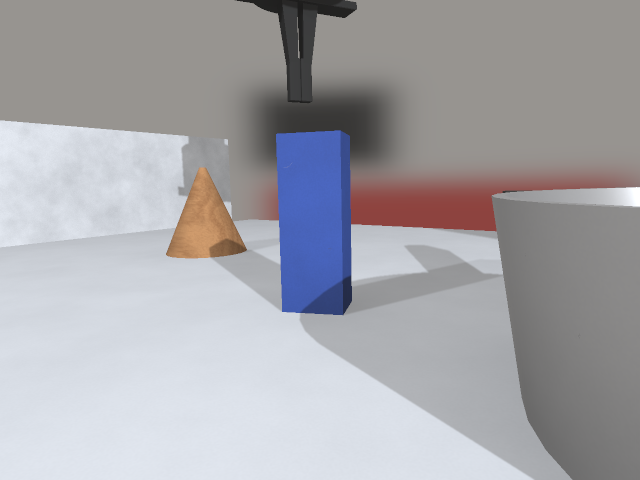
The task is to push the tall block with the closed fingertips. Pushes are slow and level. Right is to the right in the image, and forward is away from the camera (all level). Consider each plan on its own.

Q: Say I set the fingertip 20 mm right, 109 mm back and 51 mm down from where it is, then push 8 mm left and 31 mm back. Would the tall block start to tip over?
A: Yes.

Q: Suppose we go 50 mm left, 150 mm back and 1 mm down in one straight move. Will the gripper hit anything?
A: No.
